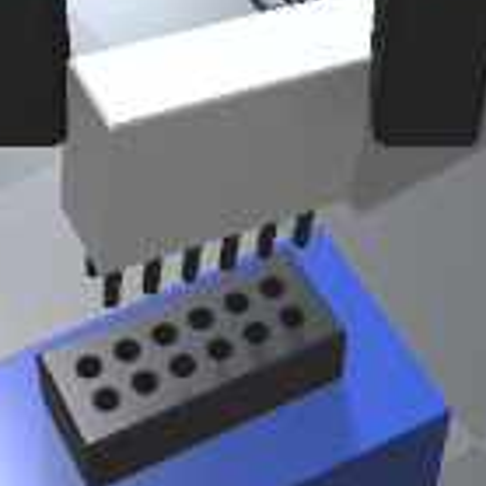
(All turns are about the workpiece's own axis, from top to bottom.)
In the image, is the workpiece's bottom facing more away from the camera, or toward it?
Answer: away
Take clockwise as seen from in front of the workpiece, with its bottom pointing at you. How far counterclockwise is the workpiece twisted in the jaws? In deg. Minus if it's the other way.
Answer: -27
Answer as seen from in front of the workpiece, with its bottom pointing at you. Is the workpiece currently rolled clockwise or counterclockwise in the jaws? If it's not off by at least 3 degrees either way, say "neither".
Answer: clockwise
